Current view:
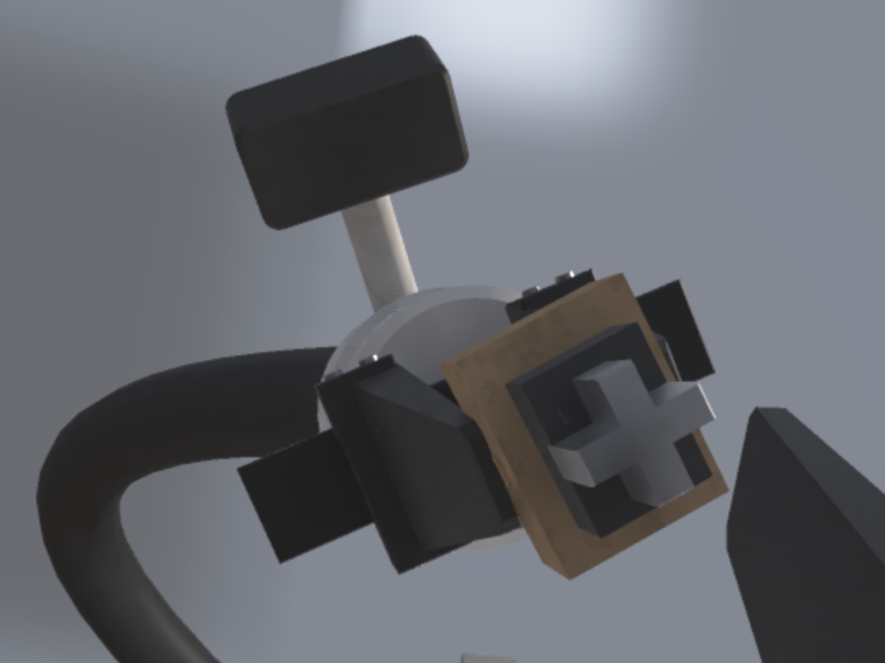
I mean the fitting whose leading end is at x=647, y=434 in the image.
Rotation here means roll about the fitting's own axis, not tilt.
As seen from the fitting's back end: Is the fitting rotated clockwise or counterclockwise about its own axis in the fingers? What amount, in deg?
5° clockwise
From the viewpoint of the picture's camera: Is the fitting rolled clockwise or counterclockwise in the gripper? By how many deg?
5° counterclockwise
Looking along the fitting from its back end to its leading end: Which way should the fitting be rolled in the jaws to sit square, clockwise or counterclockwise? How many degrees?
5° counterclockwise
